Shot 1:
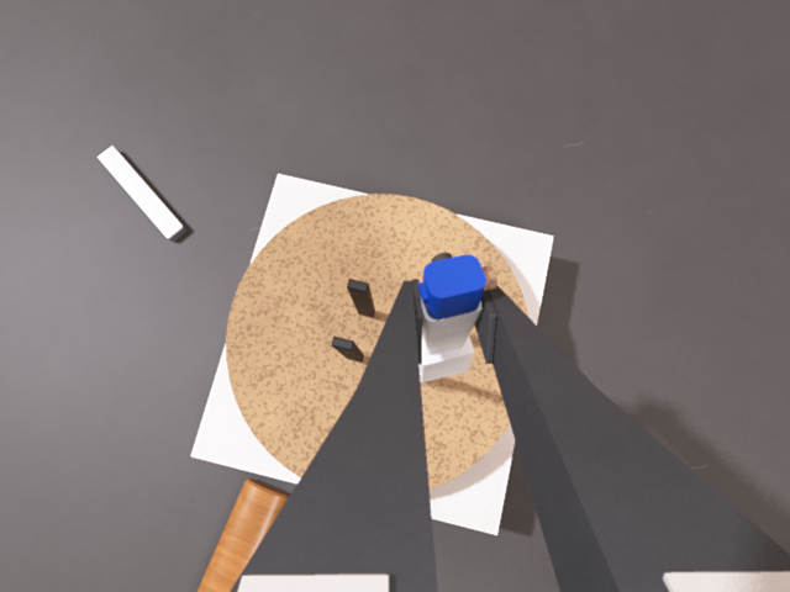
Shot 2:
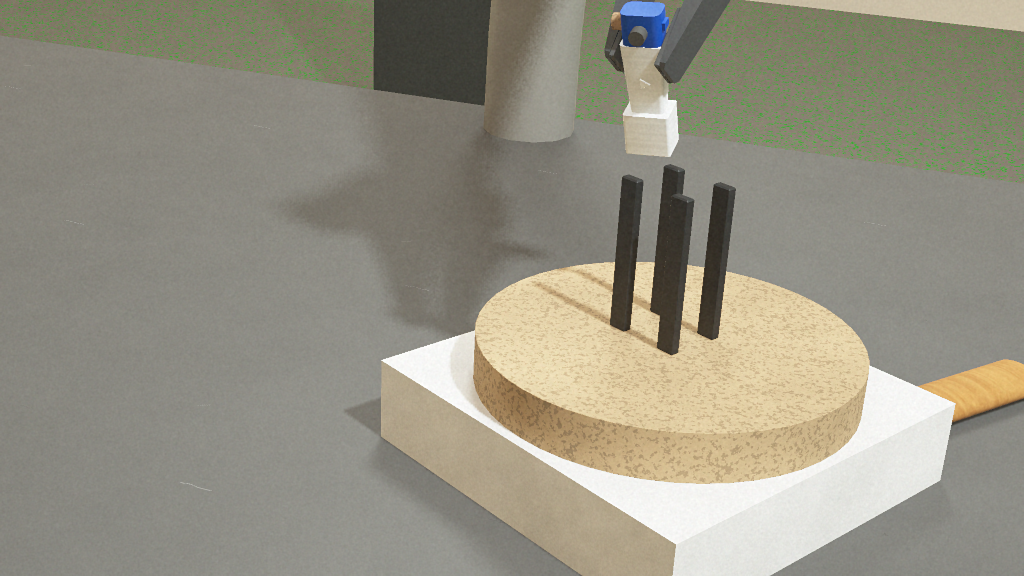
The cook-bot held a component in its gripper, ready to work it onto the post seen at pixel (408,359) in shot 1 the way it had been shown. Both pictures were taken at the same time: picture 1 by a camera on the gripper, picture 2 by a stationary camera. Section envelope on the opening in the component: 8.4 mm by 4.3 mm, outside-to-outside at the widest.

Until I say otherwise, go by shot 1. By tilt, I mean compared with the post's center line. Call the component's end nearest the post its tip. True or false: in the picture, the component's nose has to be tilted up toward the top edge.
True
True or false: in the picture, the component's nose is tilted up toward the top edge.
False
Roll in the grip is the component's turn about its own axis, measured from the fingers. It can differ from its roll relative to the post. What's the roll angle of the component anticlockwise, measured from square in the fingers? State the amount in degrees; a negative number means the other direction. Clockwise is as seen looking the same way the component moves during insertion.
14
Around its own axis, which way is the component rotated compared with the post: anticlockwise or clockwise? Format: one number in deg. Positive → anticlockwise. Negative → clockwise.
28
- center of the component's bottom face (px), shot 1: [439, 359]
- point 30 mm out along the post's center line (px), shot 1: [411, 352]
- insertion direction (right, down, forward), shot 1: [0.00, 0.20, 0.98]
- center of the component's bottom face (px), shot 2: [652, 146]
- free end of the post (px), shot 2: [674, 167]
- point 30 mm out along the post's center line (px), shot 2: [682, 89]
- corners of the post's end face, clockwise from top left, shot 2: [665, 165], [670, 163], [683, 168], [678, 170]
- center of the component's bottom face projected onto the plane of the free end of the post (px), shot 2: [651, 160]
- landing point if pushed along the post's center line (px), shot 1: [437, 360]
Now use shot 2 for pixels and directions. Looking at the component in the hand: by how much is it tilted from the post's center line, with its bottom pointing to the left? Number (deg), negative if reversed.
-8
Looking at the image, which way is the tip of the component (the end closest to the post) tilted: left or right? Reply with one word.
right
